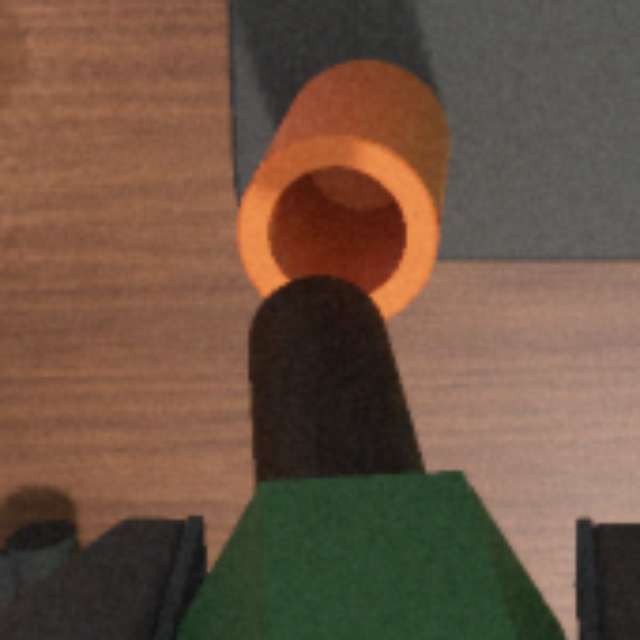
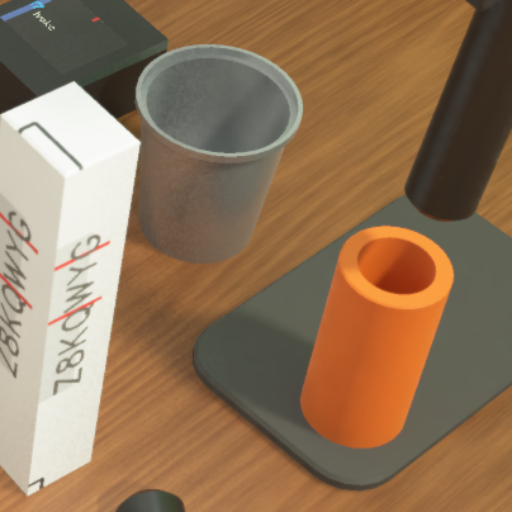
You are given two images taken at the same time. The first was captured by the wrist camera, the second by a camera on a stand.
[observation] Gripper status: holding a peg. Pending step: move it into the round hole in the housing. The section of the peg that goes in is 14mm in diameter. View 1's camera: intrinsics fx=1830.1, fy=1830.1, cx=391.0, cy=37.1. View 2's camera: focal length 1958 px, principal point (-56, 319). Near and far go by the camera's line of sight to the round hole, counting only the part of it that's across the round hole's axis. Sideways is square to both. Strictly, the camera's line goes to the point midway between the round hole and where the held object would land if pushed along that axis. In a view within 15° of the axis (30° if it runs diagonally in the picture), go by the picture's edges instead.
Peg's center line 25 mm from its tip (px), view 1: (331, 429)
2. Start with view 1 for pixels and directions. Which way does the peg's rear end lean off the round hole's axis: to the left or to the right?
Right
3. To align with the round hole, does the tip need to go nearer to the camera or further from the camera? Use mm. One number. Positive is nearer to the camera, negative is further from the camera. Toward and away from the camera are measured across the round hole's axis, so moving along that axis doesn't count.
4
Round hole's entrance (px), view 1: (337, 234)
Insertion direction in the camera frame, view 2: [-0.04, 0.67, 0.75]
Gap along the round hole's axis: 21 mm
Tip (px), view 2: (437, 204)
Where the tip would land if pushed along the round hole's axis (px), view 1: (335, 273)
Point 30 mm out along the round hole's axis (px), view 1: (308, 322)
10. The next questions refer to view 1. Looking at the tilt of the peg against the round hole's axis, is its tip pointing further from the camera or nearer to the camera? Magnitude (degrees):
3° further
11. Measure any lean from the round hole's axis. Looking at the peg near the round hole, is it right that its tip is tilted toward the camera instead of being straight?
No
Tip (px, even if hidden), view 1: (316, 335)
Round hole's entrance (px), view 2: (396, 265)
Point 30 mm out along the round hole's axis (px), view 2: (430, 155)
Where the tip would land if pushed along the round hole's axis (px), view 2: (413, 279)
